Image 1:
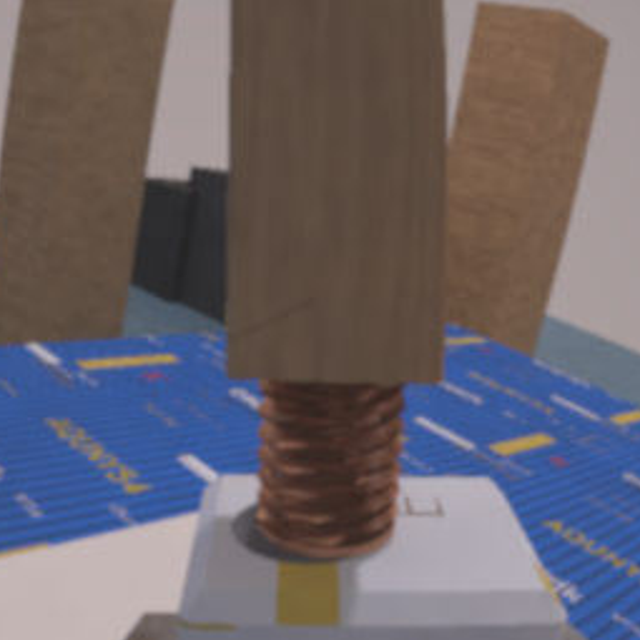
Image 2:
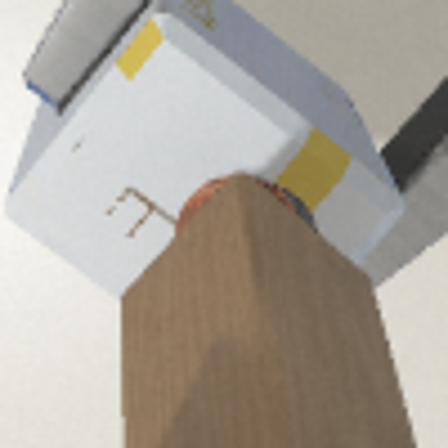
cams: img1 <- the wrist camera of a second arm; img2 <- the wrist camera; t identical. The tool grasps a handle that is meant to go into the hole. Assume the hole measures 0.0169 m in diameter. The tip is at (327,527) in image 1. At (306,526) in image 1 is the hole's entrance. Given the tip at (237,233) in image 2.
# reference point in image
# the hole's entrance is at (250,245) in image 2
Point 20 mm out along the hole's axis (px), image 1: (310,356)
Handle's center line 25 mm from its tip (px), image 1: (334,308)
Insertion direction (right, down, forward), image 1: [0.02, 0.92, 0.38]
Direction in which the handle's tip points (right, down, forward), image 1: [0.02, 0.92, 0.38]
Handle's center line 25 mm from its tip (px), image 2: (249,309)
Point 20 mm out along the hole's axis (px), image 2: (261,306)
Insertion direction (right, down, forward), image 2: [0.07, -0.33, 0.94]
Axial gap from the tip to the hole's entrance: 0.2 mm
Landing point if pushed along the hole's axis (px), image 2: (237,232)
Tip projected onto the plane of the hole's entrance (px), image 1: (327,528)
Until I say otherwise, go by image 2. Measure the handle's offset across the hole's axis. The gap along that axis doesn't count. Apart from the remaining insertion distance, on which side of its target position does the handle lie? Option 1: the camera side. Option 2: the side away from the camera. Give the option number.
1
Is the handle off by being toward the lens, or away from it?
Toward the lens, 2.0 mm.
